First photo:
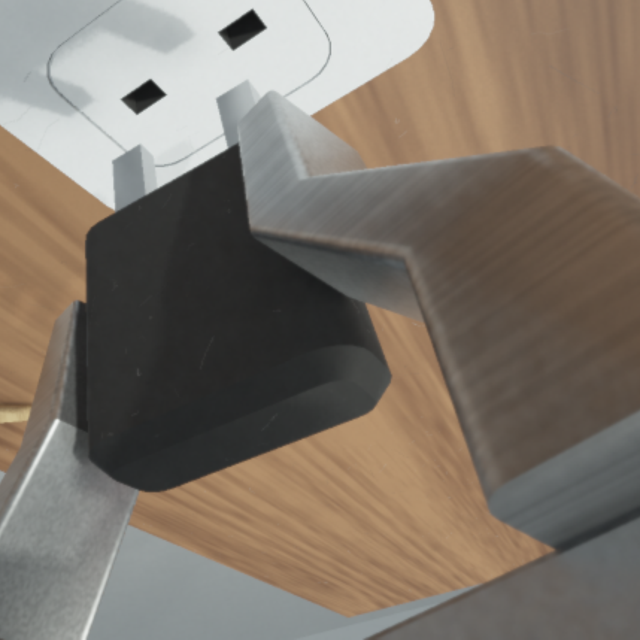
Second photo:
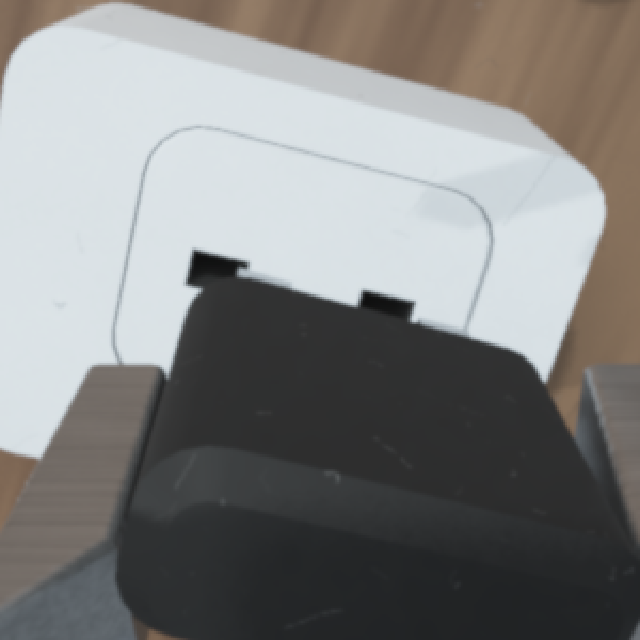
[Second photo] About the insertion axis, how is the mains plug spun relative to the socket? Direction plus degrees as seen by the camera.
CW 2.2°

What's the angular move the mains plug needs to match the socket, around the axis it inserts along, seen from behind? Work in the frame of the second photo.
2.2 degrees counterclockwise

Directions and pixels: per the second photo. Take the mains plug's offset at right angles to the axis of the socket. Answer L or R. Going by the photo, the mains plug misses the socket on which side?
R

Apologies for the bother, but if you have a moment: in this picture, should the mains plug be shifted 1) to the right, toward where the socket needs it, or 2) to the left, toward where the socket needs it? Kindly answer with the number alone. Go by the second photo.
2

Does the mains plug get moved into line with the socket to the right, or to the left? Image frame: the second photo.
left

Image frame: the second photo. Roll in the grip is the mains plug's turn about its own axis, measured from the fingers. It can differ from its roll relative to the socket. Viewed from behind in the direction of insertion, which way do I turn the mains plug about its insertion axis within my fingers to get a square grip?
Anticlockwise

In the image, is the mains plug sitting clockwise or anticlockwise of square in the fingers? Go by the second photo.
clockwise

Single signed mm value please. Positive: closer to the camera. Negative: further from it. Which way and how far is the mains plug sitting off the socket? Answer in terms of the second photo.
0.9

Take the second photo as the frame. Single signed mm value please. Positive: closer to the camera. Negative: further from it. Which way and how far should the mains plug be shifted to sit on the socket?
-0.9
